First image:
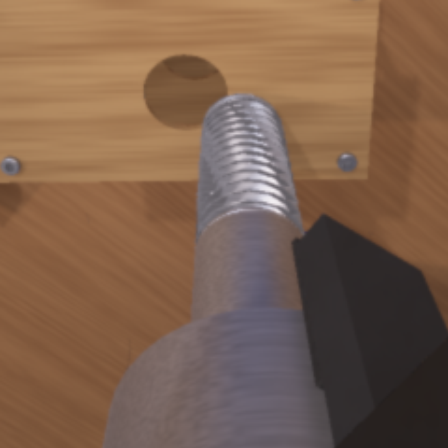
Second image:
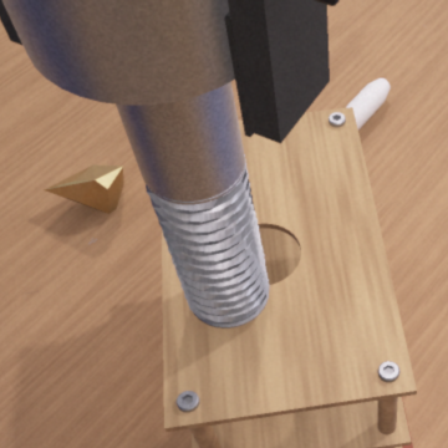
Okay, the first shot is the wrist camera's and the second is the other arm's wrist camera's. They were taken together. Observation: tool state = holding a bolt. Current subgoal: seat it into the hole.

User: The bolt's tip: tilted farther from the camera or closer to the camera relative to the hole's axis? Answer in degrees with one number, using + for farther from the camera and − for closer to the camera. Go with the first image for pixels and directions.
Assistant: 1
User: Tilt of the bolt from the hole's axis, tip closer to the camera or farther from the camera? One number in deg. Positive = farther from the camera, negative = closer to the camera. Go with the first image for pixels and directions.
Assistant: 1
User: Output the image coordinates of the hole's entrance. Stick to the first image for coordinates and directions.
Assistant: (185, 93)
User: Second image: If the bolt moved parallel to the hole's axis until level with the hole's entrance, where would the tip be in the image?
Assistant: (231, 301)
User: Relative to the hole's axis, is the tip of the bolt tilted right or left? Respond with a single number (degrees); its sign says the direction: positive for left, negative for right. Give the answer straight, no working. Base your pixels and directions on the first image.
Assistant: 1
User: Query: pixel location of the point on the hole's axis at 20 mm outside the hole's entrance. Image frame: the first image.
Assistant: (177, 137)
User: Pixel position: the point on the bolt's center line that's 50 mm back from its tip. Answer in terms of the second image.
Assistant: (187, 140)
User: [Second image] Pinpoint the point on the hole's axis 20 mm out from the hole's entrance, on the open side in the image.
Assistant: (249, 199)
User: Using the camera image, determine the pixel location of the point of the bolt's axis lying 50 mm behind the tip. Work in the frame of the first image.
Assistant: (252, 281)
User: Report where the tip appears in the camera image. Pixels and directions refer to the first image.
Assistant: (241, 128)
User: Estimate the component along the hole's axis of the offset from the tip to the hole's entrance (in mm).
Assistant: 2.2 mm
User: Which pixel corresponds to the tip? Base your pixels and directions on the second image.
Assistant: (229, 296)
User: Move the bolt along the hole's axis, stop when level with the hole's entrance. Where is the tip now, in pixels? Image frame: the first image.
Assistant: (241, 123)
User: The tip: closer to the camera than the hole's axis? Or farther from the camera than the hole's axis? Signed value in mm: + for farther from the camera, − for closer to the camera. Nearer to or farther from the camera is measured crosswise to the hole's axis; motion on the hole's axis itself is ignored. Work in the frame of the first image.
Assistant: 7.1
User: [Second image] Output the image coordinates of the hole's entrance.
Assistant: (261, 254)
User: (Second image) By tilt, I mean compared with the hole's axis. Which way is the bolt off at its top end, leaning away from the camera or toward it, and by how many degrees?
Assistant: Toward the camera, 2°
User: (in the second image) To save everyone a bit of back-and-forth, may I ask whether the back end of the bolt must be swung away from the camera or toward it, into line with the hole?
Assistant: Away
